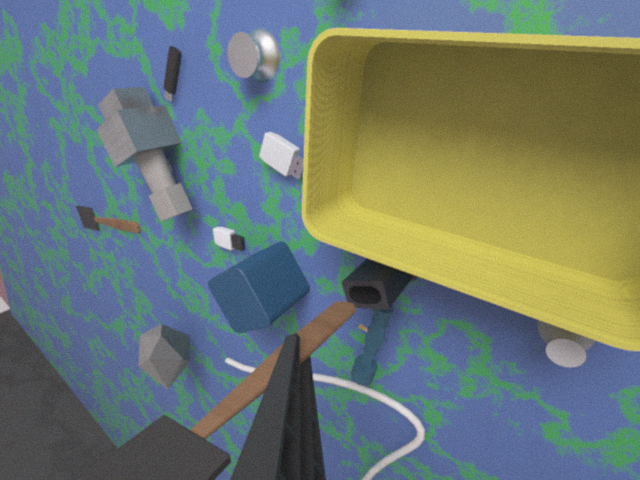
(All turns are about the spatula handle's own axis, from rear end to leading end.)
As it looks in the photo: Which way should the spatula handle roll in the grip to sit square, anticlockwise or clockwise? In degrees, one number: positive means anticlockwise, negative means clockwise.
14
